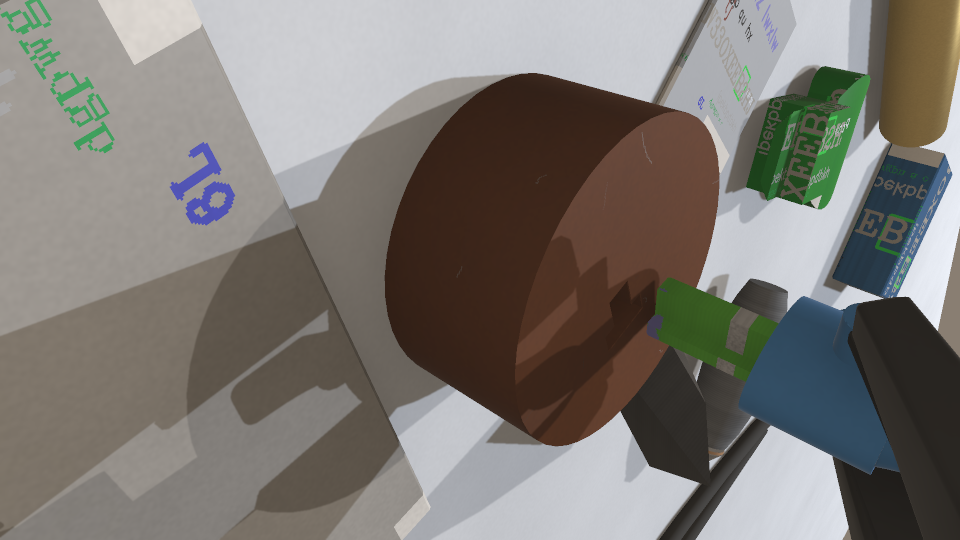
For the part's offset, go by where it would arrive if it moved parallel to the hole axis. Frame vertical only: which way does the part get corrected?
Toward the bottom
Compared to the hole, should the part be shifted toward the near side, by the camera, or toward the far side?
Toward the near side, 8.6 mm.
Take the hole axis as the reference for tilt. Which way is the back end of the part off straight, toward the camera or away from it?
Away from the camera, by 3.7°.
